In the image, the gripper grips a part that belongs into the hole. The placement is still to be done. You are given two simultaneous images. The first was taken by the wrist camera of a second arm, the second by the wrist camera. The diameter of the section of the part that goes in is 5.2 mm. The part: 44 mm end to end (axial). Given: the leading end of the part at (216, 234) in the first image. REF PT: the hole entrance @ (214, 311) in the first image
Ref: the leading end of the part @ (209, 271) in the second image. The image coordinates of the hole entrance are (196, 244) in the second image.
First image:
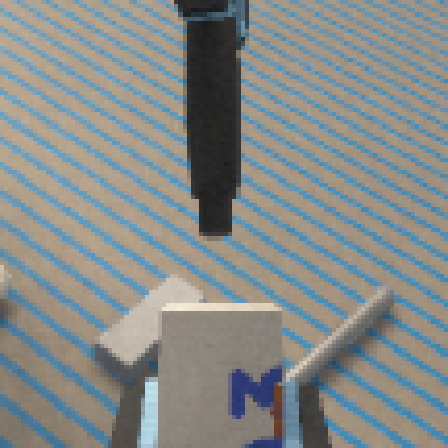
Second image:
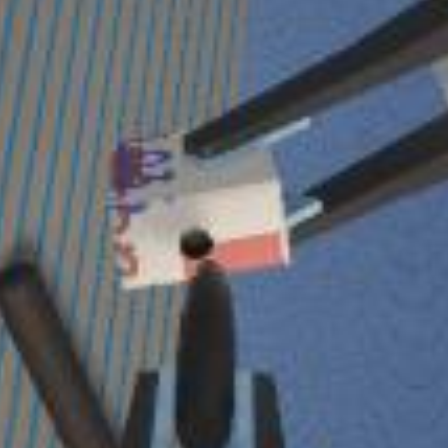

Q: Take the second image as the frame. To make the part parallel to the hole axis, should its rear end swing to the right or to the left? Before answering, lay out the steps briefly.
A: Tip at (209, 271)
30 mm back along its center line: (205, 376)
If it were straight, that would be at (221, 367)
The difference has a component of 16.9 px to the left
At about 6.71 px/mm, that's 16.9 / 6.71 = 2.5 mm
Its rear end leans asin(2.5 / 30) = 5° that way, so its tip points to the right
=> Right
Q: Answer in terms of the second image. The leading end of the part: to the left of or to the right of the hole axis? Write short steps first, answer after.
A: Tip at (209, 271), hole at (196, 244)
Gap along the axis ≈ 11.4 mm
Pushed straight in, it lands at (205, 242)
Its miss has a component of 9.7 px to the right
Scale that way ≈ 5.42 px/mm
Offset = 9.7 / 5.42 = 1.8 mm
=> Right
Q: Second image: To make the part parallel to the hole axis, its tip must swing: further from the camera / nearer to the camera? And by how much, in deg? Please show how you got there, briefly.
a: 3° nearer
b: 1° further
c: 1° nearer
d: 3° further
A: If it were straight, the part would be seen about 28° from end-on
It's seen about 31° from end-on
Its rear end leans 31 - 28 = 3° further from the camera, so its tip points nearer to the camera
=> d
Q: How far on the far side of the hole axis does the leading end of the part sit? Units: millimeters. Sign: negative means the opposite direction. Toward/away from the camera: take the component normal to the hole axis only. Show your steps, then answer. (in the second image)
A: The second image: tip at (209, 271), hole at (196, 244)
The first image: tip at (216, 234), hole at (214, 311)
Let g be the gap along the axis, d the offset away from the second image's camera, and s the offset to the right in the second image
s ≈ 1.8 mm
In the second image it looks 4.9 mm out along the axis: 0.45 g + 0.89 d - 0.01 s = 4.9
In the first image it looks 11.5 mm out along the axis: 1.0 g + 0.07 s = 11.5
Solving: g = 11.4 mm, d = -0.2 mm
=> -0.2
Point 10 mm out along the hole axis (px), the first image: (215, 245)
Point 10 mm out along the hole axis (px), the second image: (198, 270)
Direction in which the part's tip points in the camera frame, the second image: [0.00, -0.30, 0.95]
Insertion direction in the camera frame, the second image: [-0.08, -0.26, 0.96]
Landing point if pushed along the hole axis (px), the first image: (215, 310)
